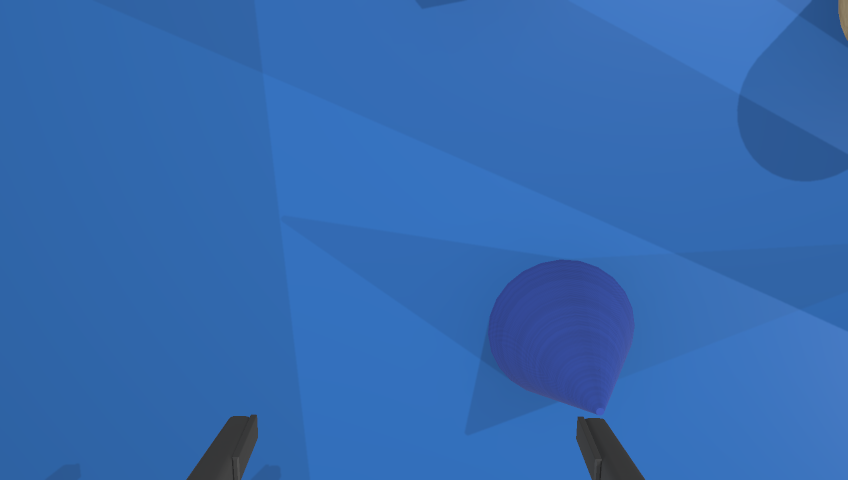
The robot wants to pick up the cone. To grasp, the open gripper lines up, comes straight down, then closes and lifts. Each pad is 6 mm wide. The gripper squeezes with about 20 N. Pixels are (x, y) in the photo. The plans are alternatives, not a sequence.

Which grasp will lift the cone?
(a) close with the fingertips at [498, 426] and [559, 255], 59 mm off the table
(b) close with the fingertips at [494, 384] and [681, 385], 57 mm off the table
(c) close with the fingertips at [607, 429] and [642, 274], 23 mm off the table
(b)

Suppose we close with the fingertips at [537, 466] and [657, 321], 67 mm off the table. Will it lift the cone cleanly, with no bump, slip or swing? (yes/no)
yes

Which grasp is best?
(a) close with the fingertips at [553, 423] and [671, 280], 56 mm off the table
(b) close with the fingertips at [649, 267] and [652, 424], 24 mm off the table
(a)

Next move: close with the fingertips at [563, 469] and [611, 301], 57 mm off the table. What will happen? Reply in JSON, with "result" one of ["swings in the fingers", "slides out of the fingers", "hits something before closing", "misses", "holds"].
{"result": "holds"}

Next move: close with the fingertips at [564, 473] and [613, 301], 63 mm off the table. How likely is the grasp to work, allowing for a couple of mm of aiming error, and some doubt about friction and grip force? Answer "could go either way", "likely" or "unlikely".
likely

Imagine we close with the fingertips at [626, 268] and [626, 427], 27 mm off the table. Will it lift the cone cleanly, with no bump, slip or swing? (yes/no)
no

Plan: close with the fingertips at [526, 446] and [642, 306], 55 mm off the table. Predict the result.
It's held firmly, and lifts cleanly.
